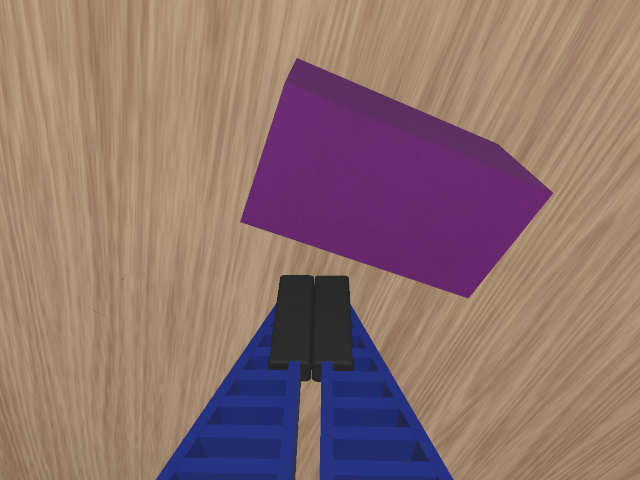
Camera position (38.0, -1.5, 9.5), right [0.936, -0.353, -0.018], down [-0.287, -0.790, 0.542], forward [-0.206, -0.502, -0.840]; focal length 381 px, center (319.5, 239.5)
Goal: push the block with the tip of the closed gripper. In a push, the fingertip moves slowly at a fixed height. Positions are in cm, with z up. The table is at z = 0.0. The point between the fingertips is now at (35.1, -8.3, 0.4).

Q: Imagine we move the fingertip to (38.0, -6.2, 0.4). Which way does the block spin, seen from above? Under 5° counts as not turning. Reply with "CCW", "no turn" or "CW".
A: CCW

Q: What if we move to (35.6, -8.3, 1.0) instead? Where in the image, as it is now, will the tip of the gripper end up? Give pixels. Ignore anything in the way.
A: (330, 291)
